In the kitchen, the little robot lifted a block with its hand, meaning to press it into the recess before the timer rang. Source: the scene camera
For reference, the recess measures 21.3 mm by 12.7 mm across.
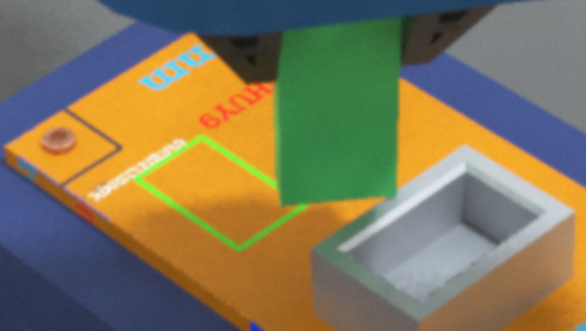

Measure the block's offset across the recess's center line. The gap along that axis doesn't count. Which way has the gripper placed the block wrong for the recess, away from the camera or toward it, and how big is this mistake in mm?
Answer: Away from the camera, 8.2 mm.
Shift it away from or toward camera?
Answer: Toward
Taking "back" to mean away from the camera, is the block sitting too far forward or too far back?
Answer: too far back
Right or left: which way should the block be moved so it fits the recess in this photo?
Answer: right
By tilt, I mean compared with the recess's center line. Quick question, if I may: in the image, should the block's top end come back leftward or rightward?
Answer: It should come back 2.5° leftward.
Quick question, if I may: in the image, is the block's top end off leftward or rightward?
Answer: It is off 2.5° rightward.
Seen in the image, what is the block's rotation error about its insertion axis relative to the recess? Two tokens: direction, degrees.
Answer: clockwise 36.2
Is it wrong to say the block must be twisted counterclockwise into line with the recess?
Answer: No
